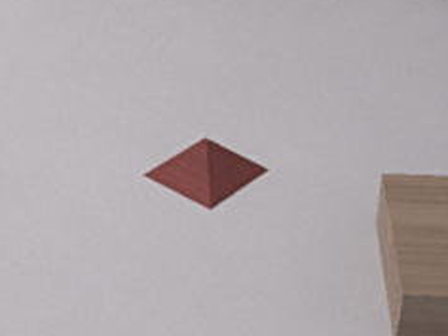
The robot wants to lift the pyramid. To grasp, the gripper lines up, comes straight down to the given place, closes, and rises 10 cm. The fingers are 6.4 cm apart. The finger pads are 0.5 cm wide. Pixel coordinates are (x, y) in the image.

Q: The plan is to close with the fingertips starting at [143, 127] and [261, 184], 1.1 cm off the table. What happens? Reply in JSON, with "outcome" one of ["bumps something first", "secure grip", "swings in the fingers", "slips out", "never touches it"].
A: {"outcome": "slips out"}
